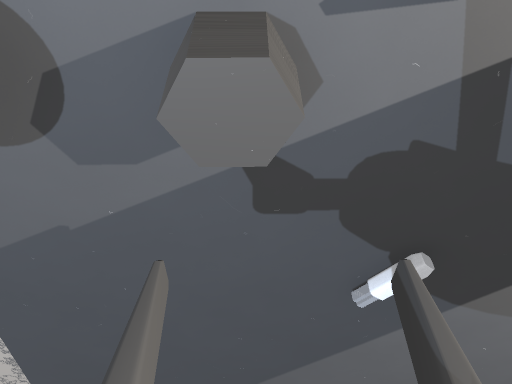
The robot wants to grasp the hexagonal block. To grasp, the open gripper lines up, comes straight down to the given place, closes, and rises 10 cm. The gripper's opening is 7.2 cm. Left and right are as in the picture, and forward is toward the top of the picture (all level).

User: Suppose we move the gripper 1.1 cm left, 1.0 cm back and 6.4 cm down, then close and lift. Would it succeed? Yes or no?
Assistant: No

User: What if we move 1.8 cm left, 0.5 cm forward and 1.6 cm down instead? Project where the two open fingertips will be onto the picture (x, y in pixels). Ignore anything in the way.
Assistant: (117, 222) and (333, 221)

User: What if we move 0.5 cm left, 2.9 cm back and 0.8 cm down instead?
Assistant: (167, 298) and (358, 297)

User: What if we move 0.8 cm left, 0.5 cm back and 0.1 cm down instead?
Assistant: (142, 278) and (365, 277)

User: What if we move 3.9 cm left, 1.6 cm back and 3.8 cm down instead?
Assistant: (88, 217) and (266, 217)

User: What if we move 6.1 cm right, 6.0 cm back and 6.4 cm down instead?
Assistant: (316, 234) and (453, 234)

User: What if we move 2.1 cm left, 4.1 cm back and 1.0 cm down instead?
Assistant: (131, 312) and (312, 310)

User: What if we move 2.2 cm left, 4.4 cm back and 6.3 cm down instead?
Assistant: (152, 216) and (298, 216)
